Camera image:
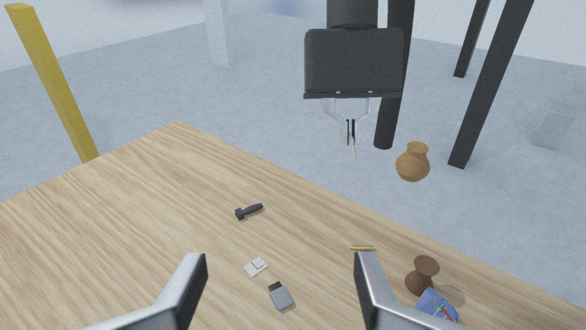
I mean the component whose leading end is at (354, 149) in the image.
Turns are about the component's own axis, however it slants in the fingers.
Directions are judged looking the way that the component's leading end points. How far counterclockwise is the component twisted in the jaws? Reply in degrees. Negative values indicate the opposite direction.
-14.0
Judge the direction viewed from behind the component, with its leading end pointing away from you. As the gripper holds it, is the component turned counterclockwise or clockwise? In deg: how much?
Clockwise, 14.0 deg
